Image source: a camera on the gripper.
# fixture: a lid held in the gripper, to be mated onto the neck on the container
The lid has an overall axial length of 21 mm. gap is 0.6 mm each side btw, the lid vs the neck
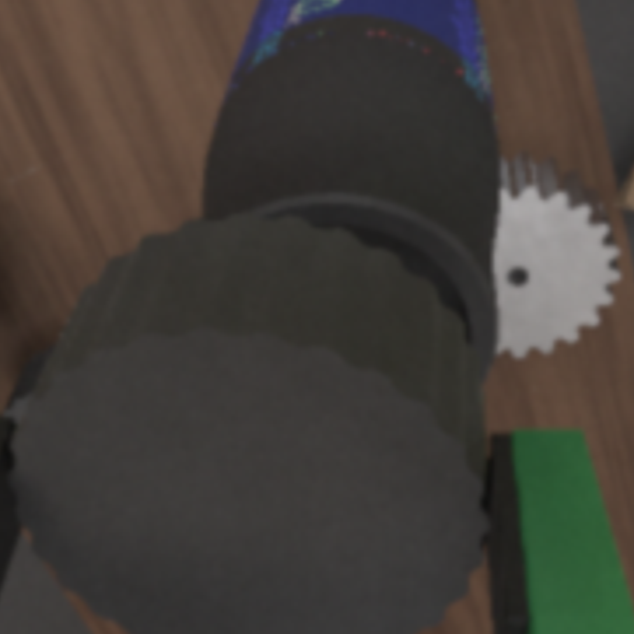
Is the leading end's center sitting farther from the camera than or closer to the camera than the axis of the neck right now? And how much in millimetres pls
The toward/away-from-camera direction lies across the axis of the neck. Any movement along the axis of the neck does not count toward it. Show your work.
Leading end at [269, 398], neck at [337, 337]
Gap along the axis ≈ 23.4 mm
Pushed straight on, it lands at [287, 287]
Its miss has a component of 42.6 px closer to the camera
Scale that way ≈ 5.87 px/mm
Offset = 42.6 / 5.87 = 7.3 mm
Answer: closer, 7.3 mm

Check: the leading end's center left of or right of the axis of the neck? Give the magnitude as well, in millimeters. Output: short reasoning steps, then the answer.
Leading end at [269, 398], neck at [337, 337]
Gap along the axis ≈ 23.4 mm
Pushed straight on, it lands at [287, 287]
Its miss has a component of 55.5 px left
Scale that way ≈ 7.3 px/mm
Offset = 55.5 / 7.3 = 7.6 mm
Answer: left, 7.6 mm

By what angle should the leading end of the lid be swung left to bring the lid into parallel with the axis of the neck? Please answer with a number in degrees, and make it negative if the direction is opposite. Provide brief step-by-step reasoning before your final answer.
Leading end at [269, 398]
20 mm back along its center line: [244, 516]
If it were straight, that would be at [249, 519]
The difference has a component of 4.8 px left
At about 9.56 px/mm, that's 4.8 / 9.56 = 0.5 mm
Its tail end leans asin(0.5 / 20) = 1° that way, so its leading end points right
Answer: 1

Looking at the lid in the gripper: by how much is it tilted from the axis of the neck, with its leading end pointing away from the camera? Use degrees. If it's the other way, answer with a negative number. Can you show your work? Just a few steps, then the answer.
Leading end at [269, 398]
20 mm back along its center line: [244, 516]
If it were straight, that would be at [249, 519]
The difference has a component of 2.4 px closer to the camera
At about 6.42 px/mm, that's 2.4 / 6.42 = 0.4 mm
Its tail end leans asin(0.4 / 20) = 1° that way, so its leading end points farther from the camera
Answer: 1
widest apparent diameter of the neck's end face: 310 px
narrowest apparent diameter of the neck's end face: 246 px
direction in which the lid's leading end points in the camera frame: [0.04, -0.43, 0.90]
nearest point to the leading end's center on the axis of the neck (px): [326, 451]
